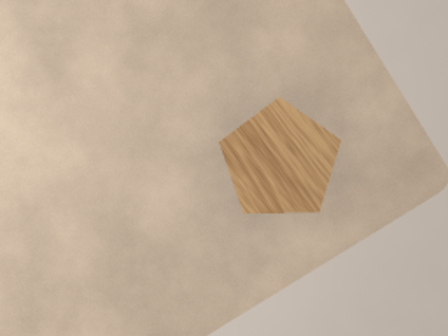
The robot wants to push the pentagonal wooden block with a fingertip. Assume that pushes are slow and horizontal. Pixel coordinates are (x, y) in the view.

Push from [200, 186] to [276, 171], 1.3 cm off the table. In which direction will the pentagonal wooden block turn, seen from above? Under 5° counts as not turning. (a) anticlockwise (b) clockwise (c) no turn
a
